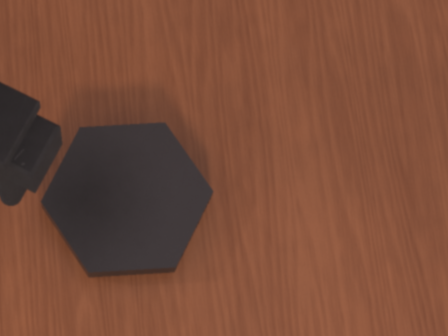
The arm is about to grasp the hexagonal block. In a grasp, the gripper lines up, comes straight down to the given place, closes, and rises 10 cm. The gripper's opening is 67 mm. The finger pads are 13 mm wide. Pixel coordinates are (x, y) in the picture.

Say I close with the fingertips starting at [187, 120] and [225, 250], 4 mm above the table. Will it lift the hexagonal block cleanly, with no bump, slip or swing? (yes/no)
no
